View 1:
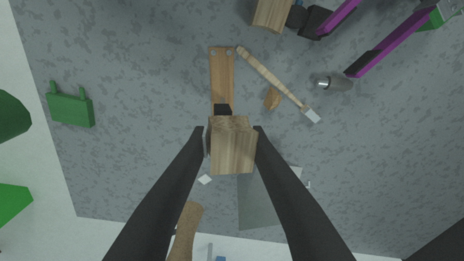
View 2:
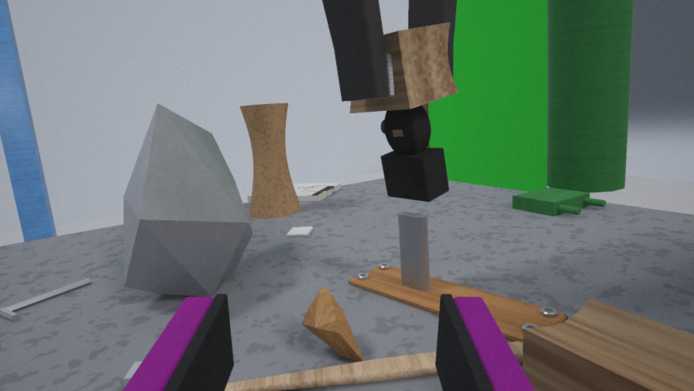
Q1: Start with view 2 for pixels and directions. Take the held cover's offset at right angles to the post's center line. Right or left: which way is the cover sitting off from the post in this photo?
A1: right
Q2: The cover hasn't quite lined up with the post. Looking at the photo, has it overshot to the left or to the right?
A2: It has overshot to the right.
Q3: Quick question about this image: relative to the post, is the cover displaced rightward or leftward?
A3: It's displaced rightward.
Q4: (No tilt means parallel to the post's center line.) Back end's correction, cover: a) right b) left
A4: a
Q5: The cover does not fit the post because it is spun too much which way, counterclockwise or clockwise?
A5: clockwise
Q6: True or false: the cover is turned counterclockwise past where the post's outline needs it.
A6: False
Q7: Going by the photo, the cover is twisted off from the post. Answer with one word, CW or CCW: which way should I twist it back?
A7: CCW
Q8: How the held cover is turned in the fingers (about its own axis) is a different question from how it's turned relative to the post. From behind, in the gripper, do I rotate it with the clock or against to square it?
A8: against
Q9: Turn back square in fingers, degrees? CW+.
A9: -3.9°
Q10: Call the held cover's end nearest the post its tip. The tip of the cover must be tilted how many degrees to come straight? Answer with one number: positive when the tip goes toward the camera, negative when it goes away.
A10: +7.0°
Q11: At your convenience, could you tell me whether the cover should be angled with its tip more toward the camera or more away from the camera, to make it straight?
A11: Toward
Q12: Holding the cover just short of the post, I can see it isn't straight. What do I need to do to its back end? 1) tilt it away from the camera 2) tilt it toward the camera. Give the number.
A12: 1
